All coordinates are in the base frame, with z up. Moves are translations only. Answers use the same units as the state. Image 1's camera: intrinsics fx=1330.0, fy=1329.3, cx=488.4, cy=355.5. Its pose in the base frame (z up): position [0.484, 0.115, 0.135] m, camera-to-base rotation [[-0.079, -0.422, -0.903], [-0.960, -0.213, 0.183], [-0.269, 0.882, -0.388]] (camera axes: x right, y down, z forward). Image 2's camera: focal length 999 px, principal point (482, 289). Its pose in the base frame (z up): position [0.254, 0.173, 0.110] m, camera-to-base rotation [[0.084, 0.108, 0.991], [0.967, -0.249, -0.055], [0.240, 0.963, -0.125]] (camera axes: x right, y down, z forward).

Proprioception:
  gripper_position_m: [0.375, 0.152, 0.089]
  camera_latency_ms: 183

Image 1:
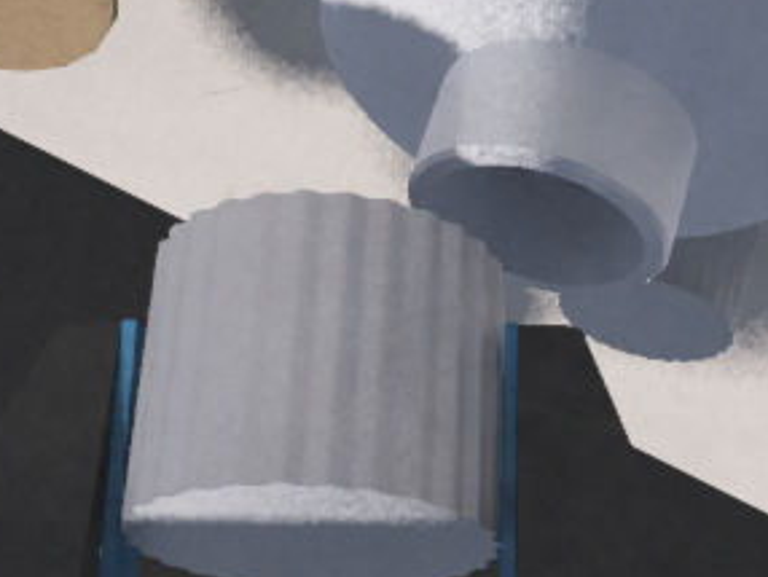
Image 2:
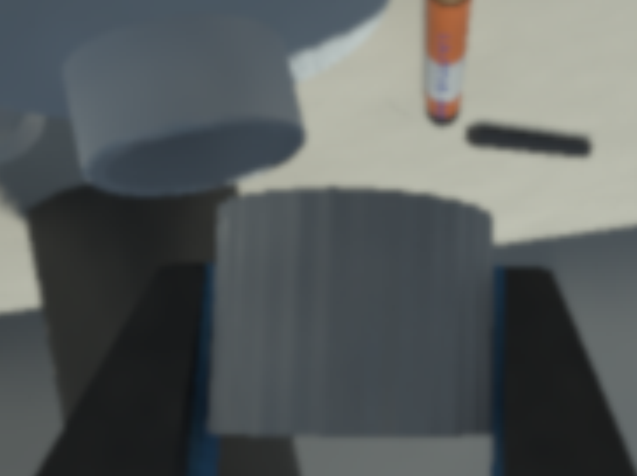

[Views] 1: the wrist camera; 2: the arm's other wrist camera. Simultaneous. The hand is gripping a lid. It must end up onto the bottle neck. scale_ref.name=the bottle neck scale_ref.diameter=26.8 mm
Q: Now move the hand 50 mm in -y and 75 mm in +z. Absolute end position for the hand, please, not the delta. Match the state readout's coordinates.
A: [0.375, 0.102, 0.164]

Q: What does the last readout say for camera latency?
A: 183 ms
